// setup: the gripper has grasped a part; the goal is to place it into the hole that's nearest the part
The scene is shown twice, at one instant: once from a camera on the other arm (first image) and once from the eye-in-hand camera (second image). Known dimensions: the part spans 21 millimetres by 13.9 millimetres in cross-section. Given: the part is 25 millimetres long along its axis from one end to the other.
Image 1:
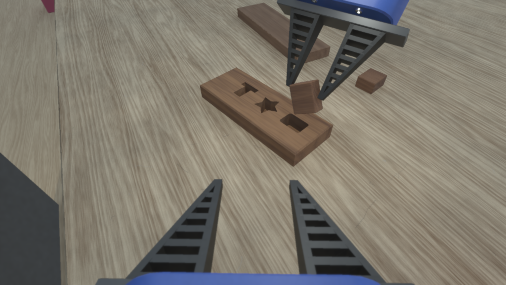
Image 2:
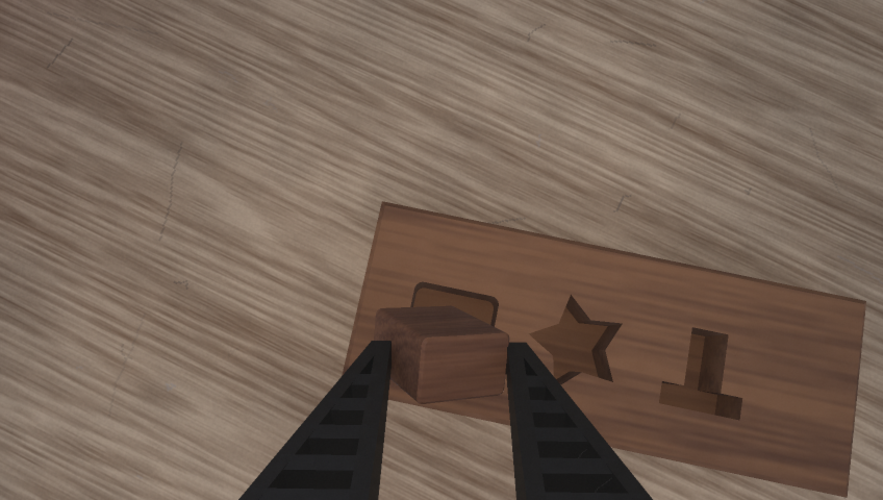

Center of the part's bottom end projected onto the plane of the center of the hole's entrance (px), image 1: (306, 123)
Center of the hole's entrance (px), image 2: (452, 317)
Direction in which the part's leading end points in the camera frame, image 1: [0.21, 0.94, 0.25]
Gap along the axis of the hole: 13.7 mm
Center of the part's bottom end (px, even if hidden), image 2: (413, 334)
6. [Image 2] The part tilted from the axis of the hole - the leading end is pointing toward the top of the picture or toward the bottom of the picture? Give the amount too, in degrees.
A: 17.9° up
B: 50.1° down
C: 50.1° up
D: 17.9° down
A
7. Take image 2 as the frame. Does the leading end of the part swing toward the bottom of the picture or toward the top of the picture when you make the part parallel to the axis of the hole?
Down
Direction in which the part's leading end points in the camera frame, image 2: [-0.47, -0.17, 0.87]
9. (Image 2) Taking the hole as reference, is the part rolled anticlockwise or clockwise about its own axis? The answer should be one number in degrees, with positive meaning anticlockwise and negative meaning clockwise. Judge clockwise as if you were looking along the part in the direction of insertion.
11.2
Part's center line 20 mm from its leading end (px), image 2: (454, 361)
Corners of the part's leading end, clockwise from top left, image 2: (377, 310), (452, 307), (447, 357), (373, 363)
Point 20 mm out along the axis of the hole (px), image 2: (454, 312)
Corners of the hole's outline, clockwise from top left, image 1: (278, 120), (290, 112), (309, 124), (298, 133)
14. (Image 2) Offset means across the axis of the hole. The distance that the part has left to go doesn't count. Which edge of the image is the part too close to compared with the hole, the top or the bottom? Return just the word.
bottom
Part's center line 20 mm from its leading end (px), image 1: (304, 88)
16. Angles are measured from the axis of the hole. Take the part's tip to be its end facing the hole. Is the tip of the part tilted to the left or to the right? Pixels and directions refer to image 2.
The tip is tilted to the left.
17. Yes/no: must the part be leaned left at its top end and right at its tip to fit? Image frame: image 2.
yes
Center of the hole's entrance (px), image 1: (294, 122)
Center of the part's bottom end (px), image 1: (308, 111)
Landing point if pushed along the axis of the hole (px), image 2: (415, 336)
